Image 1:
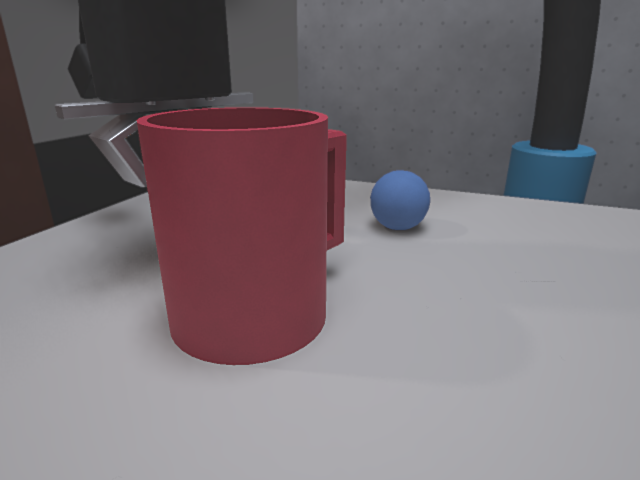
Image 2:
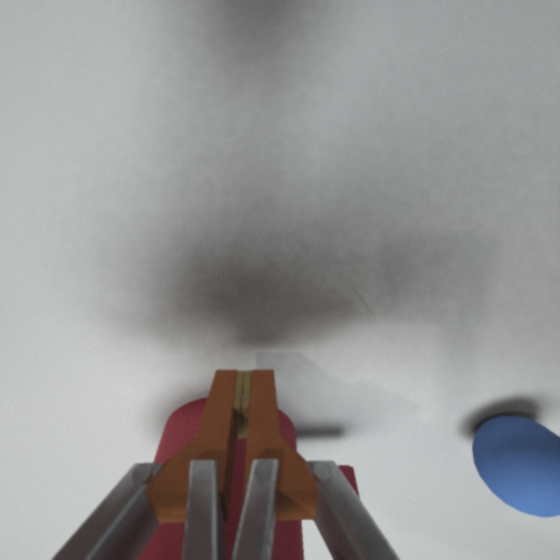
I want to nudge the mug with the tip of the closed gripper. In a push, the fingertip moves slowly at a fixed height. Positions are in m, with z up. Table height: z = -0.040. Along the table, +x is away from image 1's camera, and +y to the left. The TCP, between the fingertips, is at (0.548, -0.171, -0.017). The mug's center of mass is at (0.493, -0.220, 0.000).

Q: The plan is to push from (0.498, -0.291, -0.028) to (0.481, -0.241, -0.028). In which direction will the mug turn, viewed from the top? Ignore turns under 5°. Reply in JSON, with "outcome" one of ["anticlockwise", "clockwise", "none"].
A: {"outcome": "clockwise"}
